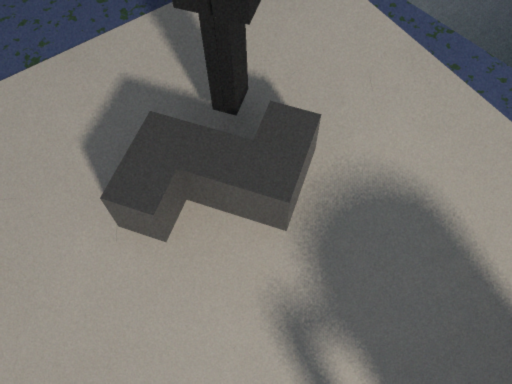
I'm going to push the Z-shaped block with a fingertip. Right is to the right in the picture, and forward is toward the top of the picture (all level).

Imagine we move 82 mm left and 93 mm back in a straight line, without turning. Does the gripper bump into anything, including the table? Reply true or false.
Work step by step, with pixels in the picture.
Path of the gripper's tip: [230, 100] to [66, 243]
Height above the table: 12 mm to 12 mm
After 30 mm, a finger hits the Z-shaped block at [170, 117].
Answer: true
